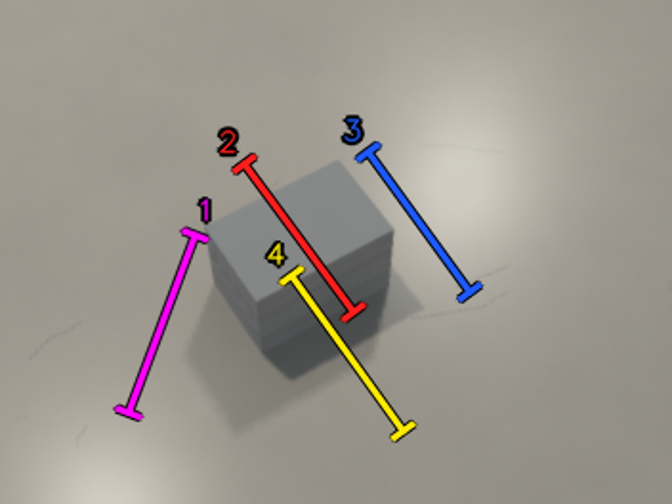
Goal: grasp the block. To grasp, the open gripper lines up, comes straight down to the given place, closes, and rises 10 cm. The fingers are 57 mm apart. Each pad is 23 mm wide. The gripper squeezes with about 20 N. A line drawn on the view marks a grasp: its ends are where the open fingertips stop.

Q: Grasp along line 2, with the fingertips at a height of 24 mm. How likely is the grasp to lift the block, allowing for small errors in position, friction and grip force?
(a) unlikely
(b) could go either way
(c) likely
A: c
